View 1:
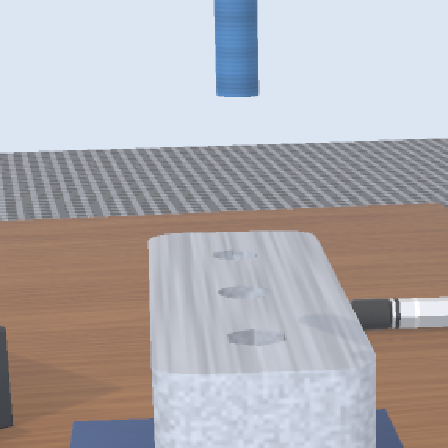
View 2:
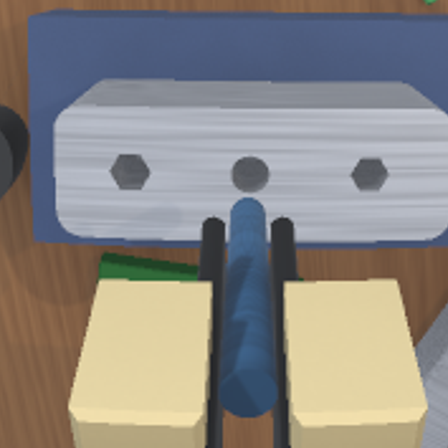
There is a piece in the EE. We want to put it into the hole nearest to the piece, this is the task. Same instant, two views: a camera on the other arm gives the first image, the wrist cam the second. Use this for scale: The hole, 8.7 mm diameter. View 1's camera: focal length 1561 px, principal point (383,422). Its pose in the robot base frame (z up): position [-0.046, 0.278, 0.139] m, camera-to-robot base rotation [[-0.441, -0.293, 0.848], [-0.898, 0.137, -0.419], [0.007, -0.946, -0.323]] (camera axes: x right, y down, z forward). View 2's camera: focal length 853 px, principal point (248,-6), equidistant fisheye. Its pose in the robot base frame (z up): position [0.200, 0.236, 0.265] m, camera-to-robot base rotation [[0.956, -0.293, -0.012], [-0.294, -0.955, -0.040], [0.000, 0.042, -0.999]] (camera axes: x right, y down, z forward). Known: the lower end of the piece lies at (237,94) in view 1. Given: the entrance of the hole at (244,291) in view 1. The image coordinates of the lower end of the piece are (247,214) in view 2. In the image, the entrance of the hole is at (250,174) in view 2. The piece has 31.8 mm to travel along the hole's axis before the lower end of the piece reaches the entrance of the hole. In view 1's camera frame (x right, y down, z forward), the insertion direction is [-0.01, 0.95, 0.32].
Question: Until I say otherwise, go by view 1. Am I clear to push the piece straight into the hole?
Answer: Yes. It's lined up and straight, so push it straight in.
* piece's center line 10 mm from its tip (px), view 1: (236,28)
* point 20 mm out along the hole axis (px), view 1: (241,169)
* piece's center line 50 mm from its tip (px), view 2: (248,321)
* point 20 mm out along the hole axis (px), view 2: (250,199)
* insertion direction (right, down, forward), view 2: [0.00, -0.04, 1.00]
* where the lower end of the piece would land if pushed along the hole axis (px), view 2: (247,173)
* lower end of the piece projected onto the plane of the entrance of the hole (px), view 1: (242,292)
